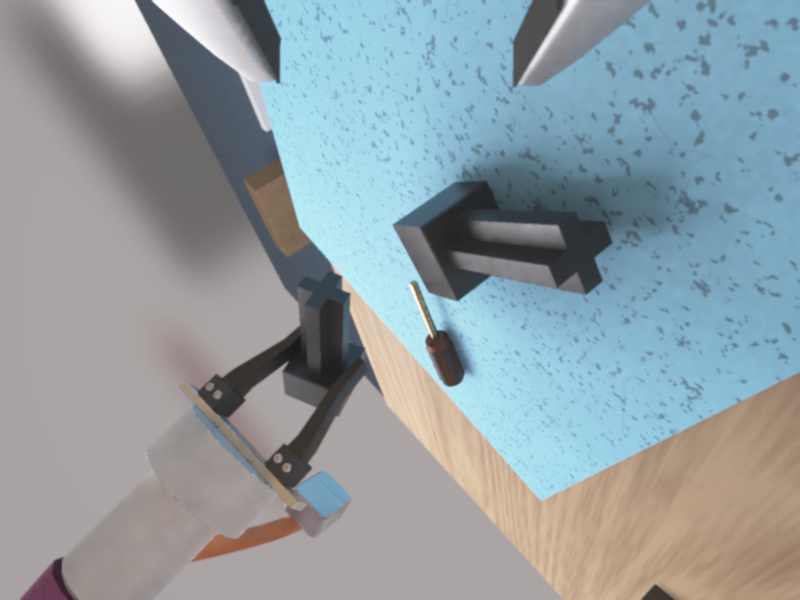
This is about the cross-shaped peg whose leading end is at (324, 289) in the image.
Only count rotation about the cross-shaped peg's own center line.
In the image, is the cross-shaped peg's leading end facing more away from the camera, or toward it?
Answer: Toward

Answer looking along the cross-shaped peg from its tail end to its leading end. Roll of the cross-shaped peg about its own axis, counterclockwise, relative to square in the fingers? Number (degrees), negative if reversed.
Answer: -19.7
